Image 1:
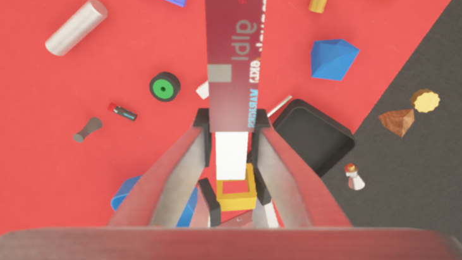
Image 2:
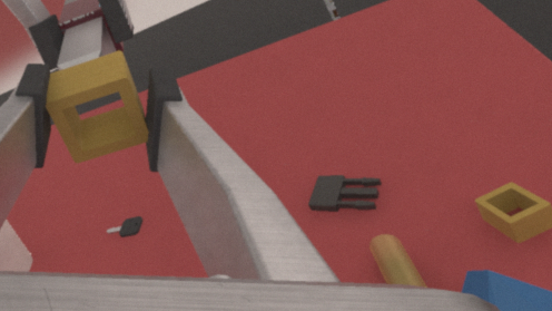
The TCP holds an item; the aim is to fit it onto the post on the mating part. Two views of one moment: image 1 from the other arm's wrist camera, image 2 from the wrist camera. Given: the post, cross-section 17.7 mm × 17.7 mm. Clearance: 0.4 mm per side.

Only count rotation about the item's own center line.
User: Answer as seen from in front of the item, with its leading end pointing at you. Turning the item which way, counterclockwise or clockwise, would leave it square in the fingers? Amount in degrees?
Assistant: counterclockwise, 21 deg
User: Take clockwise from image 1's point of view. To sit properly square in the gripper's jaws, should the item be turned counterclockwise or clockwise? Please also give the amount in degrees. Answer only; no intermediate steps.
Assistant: counterclockwise, 21 deg
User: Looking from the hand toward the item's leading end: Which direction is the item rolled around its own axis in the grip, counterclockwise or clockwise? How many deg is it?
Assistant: counterclockwise, 21 deg
